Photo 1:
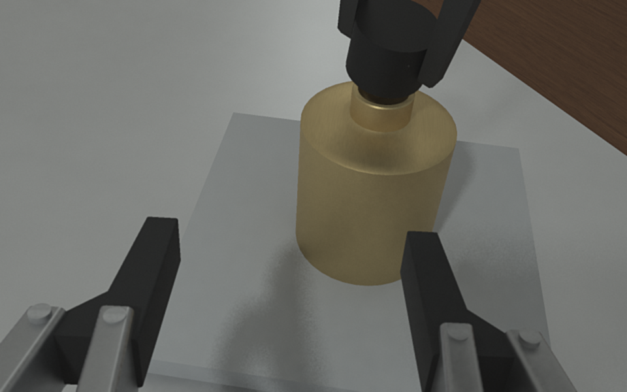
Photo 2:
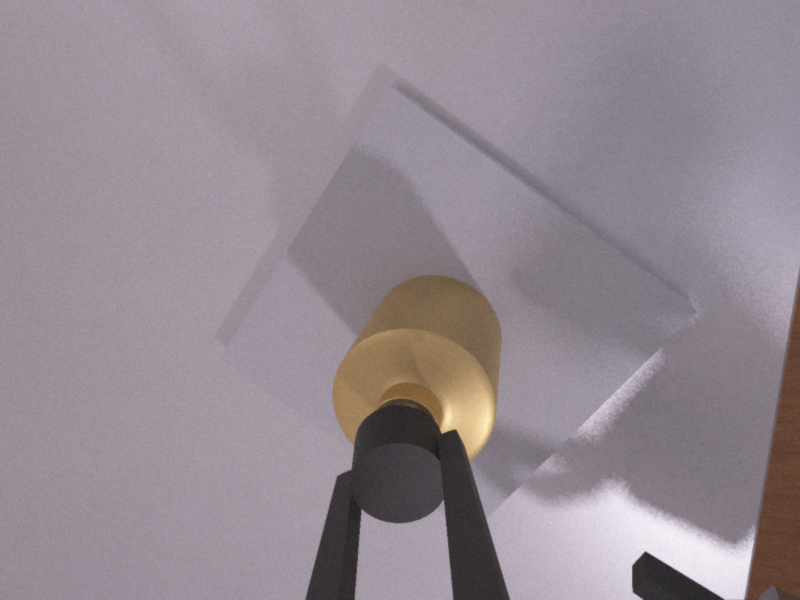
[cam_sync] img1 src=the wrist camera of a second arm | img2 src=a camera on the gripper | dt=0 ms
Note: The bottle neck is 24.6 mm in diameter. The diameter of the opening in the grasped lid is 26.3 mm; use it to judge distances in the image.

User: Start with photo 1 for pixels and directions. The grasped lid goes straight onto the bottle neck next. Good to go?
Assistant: Not yet. Swing the grasped lid's tail end 5.6° left and 9.5° away from the camera, pivoting on its leading end. Move the grasped lid 0.6 mm right. Then push it straight on.
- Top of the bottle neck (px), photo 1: (383, 90)
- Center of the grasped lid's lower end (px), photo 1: (385, 70)
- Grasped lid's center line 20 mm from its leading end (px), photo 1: (397, 27)
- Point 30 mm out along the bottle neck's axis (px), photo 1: (394, 18)
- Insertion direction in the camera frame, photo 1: [-0.05, 0.72, 0.69]
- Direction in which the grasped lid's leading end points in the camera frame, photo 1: [-0.12, 0.59, 0.80]
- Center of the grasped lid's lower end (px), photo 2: (398, 443)
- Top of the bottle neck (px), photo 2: (404, 427)
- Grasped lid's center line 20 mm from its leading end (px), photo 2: (398, 480)
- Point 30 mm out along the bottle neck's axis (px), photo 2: (386, 479)
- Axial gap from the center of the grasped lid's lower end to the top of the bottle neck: 8.9 mm
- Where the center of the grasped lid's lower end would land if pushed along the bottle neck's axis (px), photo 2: (403, 429)
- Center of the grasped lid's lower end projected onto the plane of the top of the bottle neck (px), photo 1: (382, 90)
